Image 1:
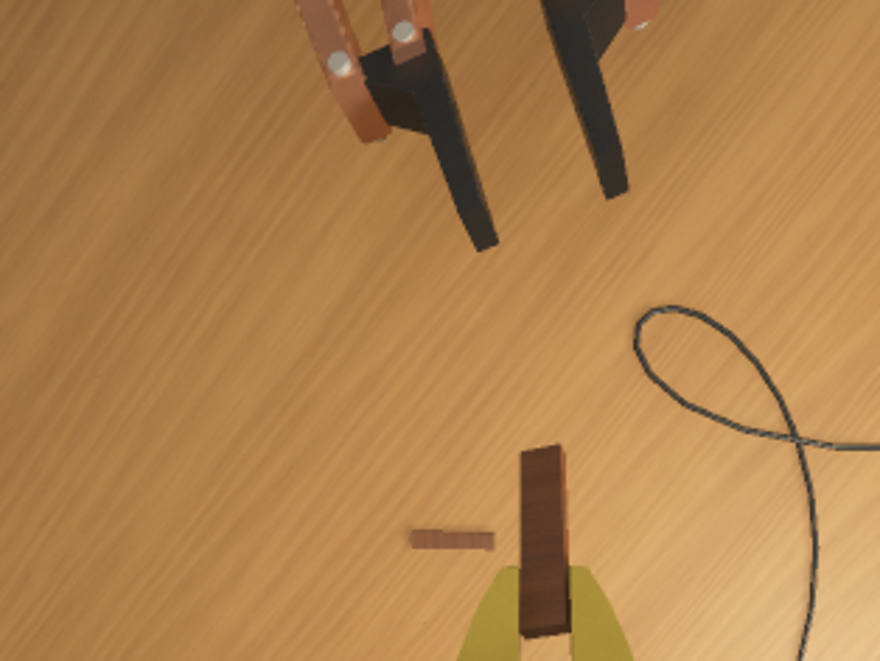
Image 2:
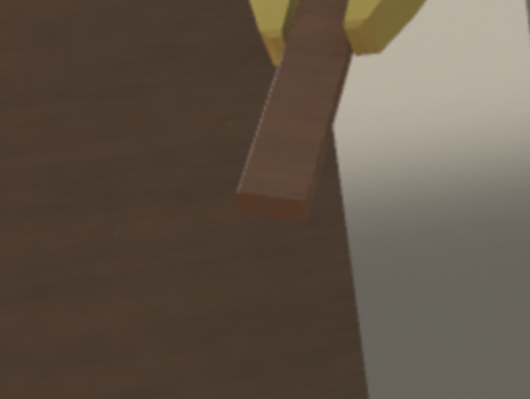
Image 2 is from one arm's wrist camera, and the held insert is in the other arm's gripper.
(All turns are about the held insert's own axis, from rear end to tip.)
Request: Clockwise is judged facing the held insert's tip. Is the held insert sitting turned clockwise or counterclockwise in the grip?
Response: Clockwise

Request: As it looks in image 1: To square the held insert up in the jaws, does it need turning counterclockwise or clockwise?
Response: Clockwise

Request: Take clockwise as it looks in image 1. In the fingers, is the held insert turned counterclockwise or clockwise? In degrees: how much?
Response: Counterclockwise, 16°

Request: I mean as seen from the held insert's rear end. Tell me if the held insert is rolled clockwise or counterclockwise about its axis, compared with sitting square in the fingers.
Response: Counterclockwise
